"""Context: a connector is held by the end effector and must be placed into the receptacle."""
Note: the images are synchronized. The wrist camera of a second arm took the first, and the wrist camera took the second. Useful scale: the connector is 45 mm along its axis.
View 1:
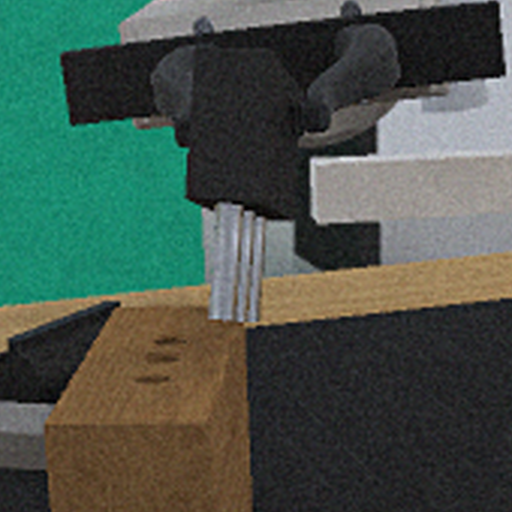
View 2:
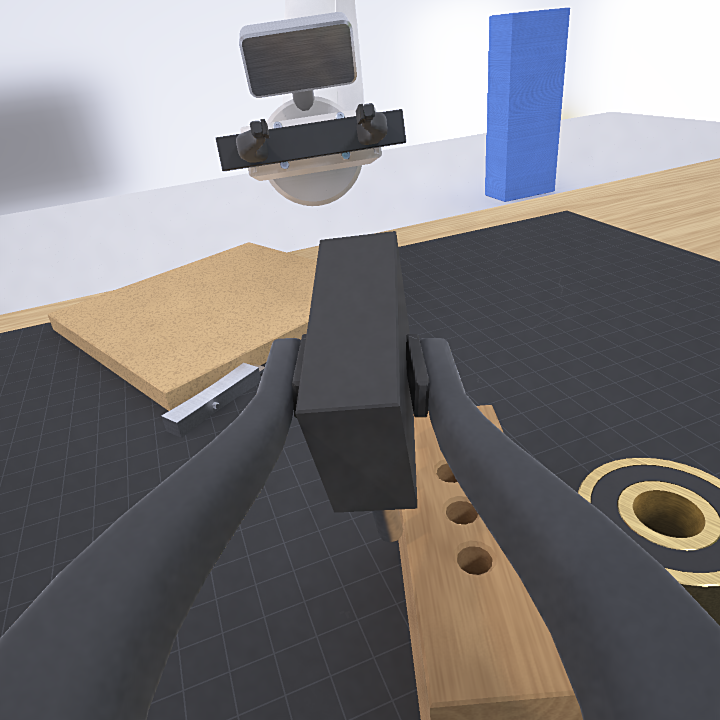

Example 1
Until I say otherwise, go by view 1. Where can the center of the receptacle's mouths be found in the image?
(162, 357)

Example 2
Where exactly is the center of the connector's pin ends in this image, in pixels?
(235, 320)

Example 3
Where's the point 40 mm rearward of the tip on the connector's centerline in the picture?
(250, 96)

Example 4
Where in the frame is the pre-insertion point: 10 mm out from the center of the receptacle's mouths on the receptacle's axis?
(159, 303)

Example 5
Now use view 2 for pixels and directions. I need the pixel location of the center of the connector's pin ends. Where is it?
(390, 474)

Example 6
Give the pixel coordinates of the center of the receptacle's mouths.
(461, 509)

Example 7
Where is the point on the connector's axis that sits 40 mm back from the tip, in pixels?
(358, 333)

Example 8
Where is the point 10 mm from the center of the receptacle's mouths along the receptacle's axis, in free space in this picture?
(462, 472)

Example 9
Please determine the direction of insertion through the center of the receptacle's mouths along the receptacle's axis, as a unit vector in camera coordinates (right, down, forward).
[0.09, 0.86, 0.50]

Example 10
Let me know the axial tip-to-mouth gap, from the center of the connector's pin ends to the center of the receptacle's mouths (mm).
7.6 mm

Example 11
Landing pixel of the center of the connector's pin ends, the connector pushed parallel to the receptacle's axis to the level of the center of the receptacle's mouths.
(392, 502)

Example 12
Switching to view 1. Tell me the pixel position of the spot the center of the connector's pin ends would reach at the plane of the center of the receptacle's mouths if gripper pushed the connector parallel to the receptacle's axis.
(236, 362)

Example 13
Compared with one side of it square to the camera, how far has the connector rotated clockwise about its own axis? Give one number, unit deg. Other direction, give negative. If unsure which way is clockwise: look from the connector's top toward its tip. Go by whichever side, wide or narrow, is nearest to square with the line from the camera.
10.4

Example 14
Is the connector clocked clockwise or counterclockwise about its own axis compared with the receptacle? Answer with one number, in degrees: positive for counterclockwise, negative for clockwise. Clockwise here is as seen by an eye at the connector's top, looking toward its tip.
-6.1

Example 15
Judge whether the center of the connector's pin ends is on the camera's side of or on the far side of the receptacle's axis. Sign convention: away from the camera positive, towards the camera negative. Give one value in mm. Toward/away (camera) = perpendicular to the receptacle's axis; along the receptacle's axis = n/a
-5.4

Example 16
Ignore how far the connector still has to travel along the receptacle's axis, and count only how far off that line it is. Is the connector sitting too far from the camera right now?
No

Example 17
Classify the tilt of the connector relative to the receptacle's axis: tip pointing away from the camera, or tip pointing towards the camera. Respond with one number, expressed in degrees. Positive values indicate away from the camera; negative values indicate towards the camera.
-15.3

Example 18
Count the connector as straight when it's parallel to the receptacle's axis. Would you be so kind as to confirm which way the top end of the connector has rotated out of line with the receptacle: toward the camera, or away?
Away

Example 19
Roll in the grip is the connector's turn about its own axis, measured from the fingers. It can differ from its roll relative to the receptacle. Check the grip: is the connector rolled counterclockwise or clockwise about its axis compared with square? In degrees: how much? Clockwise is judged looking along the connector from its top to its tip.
Clockwise, 2.2 degrees

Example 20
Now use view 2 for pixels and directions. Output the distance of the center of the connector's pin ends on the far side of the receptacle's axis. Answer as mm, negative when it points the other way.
2.3

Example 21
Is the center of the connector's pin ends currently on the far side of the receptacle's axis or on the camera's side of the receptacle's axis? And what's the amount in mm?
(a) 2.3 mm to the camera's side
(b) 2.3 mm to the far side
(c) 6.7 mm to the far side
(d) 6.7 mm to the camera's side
b

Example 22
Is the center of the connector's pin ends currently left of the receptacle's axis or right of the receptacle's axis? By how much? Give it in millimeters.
Left, 14.1 mm

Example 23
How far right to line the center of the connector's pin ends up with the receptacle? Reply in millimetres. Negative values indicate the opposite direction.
14.1

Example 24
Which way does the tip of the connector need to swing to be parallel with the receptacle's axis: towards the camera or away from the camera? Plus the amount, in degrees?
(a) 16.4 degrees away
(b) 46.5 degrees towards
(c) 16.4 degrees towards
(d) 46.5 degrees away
c

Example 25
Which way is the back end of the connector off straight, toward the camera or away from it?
Toward the camera, by 16.4°.
